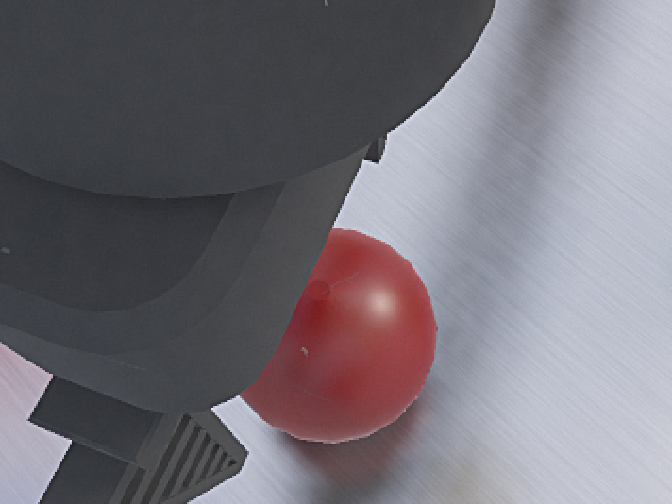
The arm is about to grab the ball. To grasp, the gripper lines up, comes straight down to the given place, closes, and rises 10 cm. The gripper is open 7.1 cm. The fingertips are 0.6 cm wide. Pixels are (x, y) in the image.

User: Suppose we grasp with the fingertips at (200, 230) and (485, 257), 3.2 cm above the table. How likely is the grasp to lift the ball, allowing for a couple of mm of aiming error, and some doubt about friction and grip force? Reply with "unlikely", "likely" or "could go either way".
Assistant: unlikely
